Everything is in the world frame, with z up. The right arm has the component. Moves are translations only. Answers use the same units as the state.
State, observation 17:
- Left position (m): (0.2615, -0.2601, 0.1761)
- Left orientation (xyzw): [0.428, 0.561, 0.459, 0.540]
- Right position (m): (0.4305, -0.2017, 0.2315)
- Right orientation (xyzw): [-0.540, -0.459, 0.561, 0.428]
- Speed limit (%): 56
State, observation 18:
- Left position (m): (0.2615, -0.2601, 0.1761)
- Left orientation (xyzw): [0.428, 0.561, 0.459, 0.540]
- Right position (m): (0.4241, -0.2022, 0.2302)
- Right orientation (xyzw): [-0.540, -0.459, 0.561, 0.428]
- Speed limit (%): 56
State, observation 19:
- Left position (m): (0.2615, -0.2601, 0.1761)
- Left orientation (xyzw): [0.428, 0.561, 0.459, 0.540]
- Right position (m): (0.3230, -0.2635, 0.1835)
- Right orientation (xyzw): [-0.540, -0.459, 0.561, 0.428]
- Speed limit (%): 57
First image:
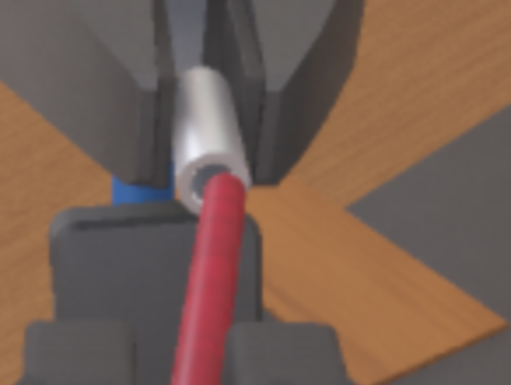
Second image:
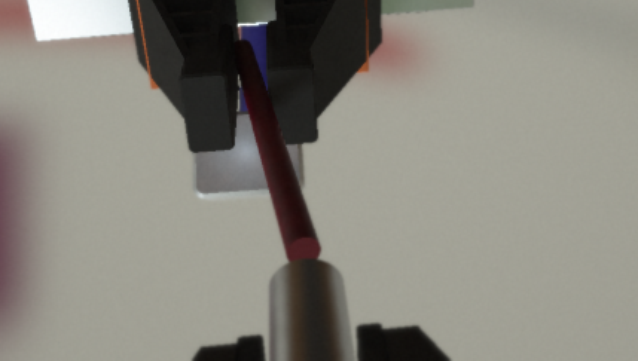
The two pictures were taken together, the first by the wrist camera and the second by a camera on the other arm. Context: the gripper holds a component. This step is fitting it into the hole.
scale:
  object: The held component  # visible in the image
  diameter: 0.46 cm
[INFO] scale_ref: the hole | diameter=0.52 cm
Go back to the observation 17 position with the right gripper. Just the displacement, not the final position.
(0.1075, 0.0618, 0.0480)
